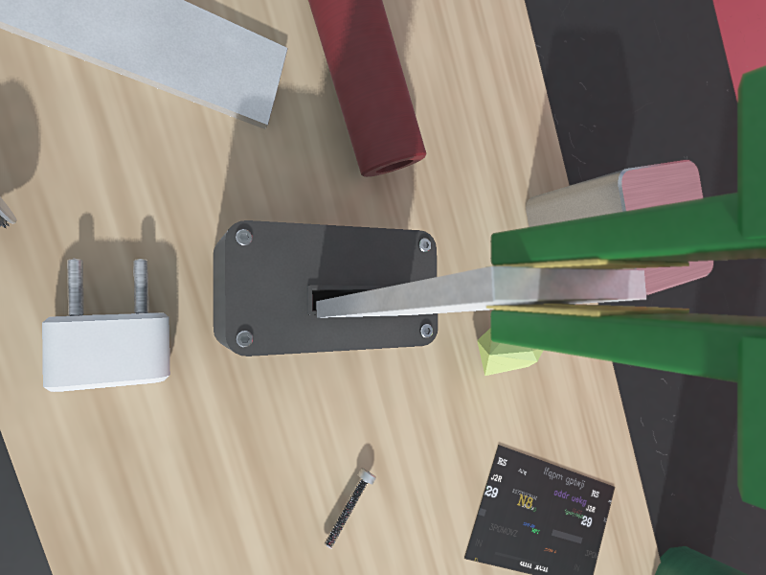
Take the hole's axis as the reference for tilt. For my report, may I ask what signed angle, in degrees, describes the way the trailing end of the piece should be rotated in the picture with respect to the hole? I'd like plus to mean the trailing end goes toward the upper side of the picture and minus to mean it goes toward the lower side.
-2.7°

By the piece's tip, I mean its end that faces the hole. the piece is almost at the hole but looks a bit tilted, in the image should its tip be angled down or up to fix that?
its tip should be angled up.

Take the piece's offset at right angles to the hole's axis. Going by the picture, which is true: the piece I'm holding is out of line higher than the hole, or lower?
lower

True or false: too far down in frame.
True

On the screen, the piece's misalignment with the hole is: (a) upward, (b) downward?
(b) downward
